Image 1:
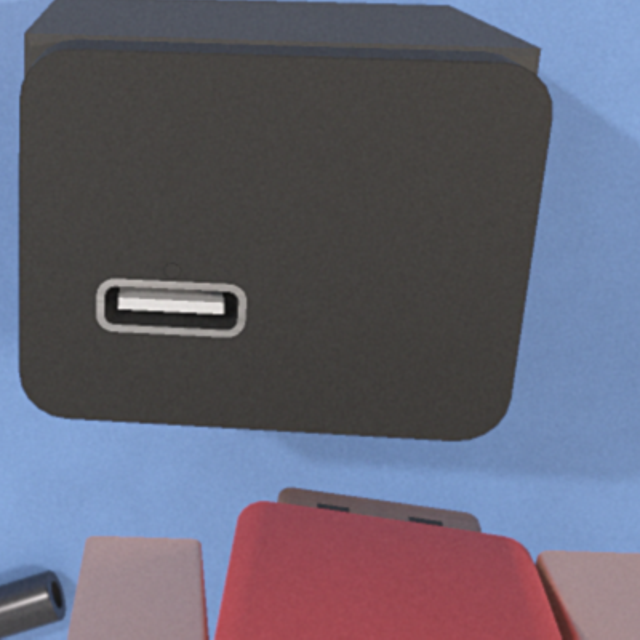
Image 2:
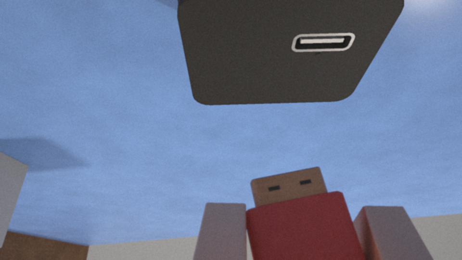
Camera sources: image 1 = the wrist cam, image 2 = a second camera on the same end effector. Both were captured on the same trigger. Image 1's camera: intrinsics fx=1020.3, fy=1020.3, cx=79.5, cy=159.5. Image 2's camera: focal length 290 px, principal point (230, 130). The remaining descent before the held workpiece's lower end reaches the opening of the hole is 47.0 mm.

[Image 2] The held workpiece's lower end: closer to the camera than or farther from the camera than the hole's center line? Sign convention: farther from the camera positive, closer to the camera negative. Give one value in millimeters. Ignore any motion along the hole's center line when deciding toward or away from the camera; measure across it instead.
-6.2
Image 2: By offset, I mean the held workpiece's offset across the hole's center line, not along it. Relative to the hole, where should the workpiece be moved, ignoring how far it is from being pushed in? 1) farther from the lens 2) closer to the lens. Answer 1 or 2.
1
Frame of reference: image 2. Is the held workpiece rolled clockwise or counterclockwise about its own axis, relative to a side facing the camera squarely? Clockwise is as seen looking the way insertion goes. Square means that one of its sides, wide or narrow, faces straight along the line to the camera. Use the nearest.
clockwise
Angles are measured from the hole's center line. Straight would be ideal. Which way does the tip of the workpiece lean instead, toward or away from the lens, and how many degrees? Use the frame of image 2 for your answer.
Toward the lens, 10°
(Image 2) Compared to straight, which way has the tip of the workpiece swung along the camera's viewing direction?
Toward the camera
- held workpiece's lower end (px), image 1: (375, 525)
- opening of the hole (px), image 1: (170, 308)
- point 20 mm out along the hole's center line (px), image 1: (171, 376)
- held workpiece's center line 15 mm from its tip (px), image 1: (382, 616)
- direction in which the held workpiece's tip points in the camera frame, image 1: [0.24, -0.14, 0.96]
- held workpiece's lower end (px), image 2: (284, 174)
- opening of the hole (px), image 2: (322, 42)
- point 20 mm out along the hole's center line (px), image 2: (335, 89)
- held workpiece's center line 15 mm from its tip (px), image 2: (300, 235)
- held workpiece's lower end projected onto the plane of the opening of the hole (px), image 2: (267, 43)
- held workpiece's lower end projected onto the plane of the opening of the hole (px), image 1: (308, 315)
